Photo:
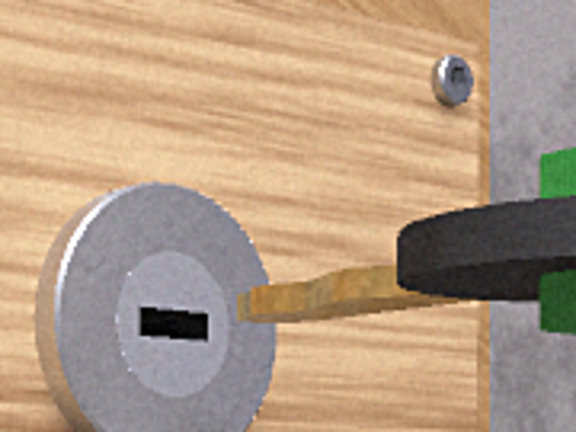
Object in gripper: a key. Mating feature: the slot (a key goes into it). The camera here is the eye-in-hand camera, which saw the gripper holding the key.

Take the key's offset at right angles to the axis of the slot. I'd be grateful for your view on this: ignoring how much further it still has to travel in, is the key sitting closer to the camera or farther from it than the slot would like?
closer
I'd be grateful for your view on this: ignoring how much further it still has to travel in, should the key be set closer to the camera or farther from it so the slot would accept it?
farther
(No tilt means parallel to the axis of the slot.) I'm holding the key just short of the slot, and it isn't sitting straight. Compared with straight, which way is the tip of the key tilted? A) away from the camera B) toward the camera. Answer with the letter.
A
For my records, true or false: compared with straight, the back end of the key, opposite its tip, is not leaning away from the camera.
True
